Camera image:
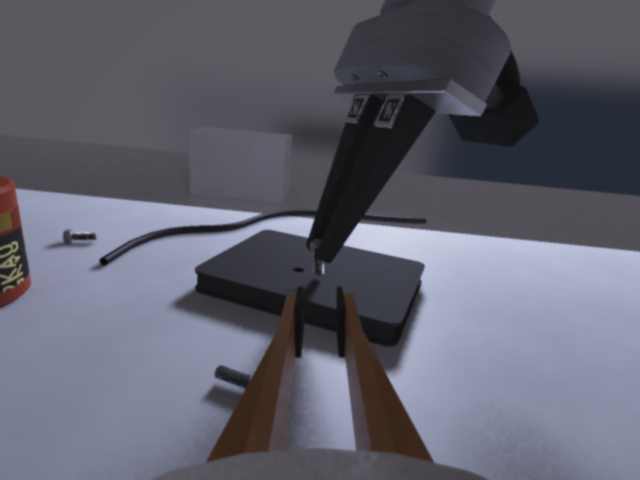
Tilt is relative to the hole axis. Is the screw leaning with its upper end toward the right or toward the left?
Its upper end is leaning toward the left.

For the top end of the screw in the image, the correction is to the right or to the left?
right

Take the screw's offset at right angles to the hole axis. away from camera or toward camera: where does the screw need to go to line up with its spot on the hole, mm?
away from camera, 9.7 mm

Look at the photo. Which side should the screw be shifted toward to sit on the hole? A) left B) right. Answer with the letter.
A

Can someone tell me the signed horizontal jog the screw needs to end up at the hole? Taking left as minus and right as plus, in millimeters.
-12.3 mm

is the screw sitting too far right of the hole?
yes

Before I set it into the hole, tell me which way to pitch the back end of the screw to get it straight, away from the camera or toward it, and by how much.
Away from the camera by 10.6°

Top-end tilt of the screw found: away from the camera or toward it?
The top end is tilted 10.6° toward the camera.
